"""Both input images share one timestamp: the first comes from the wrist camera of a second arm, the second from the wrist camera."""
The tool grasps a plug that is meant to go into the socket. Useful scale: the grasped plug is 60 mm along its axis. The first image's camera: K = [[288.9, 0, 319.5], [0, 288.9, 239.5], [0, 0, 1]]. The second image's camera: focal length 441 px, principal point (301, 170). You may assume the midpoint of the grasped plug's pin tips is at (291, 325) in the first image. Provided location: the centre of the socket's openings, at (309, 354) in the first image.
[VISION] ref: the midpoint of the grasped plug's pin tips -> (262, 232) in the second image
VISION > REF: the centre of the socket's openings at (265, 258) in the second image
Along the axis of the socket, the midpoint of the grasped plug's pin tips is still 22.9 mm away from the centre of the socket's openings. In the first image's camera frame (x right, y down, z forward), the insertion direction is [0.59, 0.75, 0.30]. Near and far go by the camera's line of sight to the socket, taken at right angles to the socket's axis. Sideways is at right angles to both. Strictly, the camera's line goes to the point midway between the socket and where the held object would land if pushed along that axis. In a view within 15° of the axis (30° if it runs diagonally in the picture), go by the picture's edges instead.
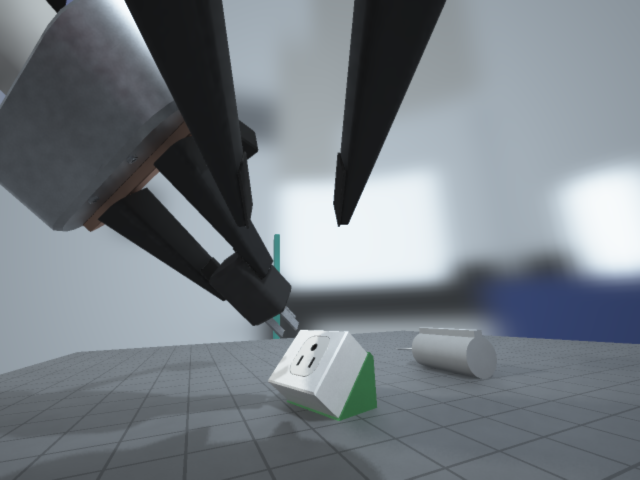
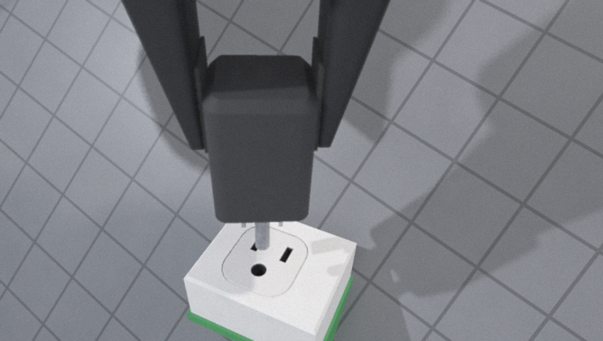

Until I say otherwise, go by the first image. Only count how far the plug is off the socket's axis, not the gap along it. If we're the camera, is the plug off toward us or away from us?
away from us

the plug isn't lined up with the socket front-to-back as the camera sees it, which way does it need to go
forward, toward the camera

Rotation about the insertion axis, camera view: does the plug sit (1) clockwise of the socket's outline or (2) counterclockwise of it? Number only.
2

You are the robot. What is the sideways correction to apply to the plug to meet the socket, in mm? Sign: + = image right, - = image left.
-4.8 mm
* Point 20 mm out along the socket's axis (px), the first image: (291, 335)
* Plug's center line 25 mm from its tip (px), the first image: (267, 299)
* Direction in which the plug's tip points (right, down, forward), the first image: [0.60, 0.74, 0.29]
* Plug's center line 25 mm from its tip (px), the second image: (261, 178)
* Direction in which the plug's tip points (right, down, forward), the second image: [-0.05, 0.75, 0.66]
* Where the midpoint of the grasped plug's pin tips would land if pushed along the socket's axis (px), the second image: (263, 272)
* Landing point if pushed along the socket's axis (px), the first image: (312, 346)

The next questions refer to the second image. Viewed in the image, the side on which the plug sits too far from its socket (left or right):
Left
